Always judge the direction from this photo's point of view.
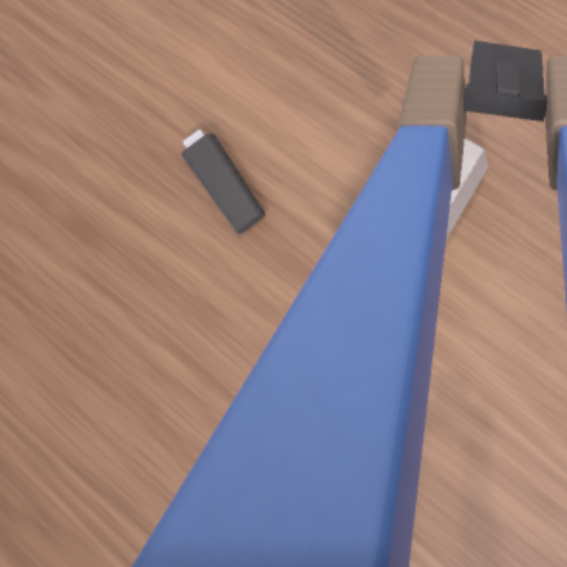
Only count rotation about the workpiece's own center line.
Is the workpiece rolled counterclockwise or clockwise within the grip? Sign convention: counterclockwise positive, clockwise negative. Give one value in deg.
-10.3
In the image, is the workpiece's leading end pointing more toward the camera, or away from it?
away
